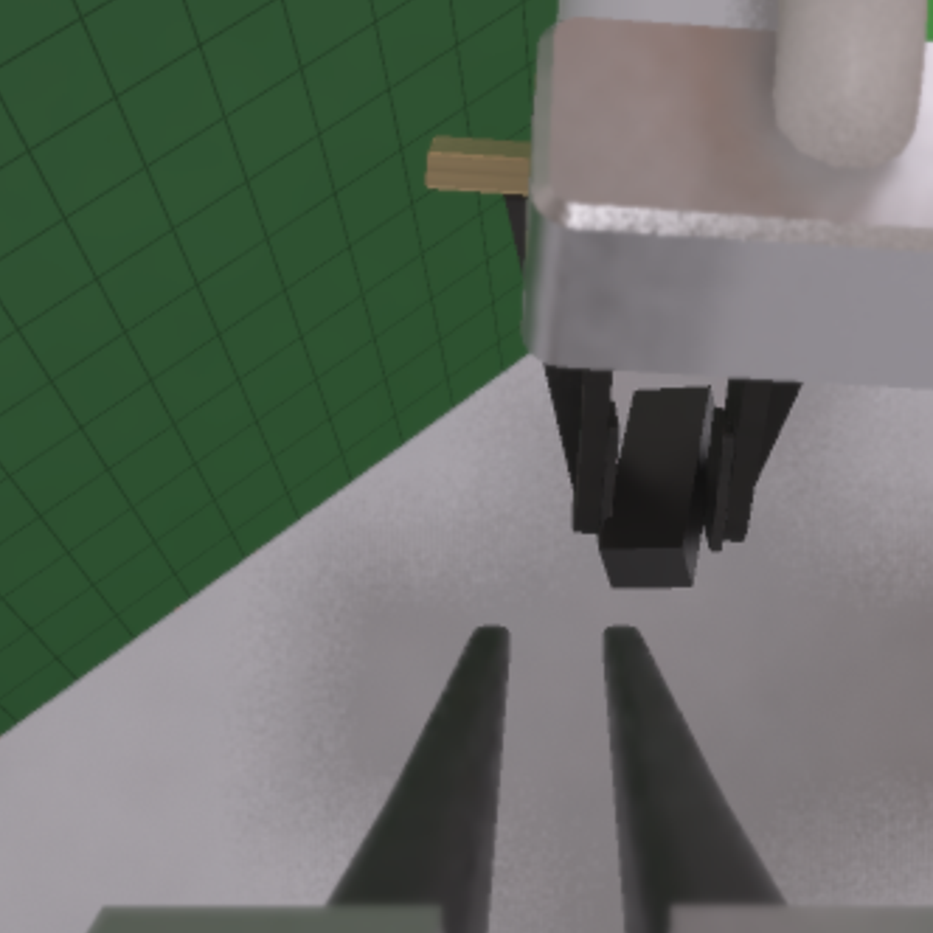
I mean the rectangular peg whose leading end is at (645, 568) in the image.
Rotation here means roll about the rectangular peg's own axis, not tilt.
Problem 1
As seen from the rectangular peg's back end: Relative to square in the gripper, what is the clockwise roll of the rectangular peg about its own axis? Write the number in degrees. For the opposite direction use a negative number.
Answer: +18
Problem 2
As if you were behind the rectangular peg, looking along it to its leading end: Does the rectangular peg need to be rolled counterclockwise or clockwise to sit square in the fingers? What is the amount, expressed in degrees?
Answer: Counterclockwise, 18°
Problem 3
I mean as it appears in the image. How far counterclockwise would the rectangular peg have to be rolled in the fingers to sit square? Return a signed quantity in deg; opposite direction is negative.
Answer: -18
